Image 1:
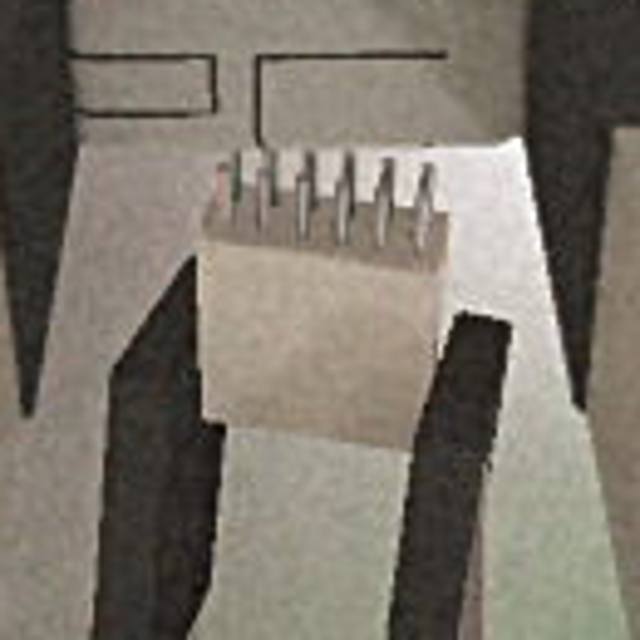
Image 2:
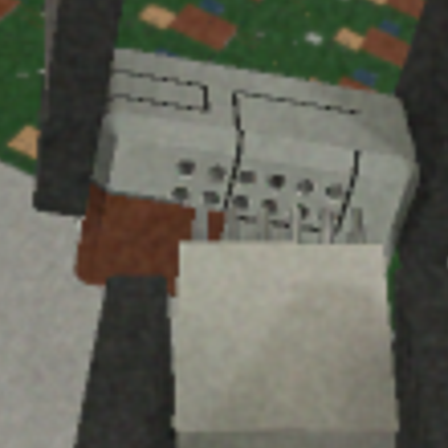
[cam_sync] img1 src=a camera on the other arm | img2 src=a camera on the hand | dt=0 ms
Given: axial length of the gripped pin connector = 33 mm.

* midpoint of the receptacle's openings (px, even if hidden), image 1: (302,120)
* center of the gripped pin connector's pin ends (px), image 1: (326,166)
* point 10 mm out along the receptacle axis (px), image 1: (303,214)
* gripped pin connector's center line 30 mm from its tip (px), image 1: (320,386)
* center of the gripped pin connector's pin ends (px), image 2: (278,221)
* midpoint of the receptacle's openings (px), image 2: (257,194)
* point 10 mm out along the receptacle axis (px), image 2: (263,245)
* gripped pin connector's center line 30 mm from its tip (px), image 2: (284,430)
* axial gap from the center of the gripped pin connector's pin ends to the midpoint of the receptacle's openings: 4.9 mm
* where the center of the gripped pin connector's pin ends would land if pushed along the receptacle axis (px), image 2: (275,196)
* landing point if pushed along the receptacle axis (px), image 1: (326,120)
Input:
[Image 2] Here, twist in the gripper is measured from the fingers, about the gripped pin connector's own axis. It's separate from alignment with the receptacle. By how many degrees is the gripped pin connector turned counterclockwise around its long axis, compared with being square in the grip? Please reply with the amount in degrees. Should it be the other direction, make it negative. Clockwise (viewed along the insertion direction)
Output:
-4
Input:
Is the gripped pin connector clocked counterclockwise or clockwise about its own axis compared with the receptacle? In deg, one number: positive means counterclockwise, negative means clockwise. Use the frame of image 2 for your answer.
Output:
11
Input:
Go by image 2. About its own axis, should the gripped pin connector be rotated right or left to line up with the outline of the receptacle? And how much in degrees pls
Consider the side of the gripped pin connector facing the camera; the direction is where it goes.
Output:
right, 11 degrees
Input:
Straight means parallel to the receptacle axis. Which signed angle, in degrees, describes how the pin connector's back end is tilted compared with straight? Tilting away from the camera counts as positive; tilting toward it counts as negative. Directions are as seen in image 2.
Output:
+8°
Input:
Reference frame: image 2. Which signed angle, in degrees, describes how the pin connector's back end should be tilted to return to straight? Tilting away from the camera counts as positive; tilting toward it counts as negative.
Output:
-8°
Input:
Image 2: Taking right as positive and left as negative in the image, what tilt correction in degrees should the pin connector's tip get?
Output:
-4°
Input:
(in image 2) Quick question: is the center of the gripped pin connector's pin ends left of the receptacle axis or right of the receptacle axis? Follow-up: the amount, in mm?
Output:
right, 1.9 mm
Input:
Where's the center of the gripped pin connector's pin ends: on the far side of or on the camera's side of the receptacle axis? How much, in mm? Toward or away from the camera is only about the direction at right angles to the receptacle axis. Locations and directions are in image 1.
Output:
0.0 mm
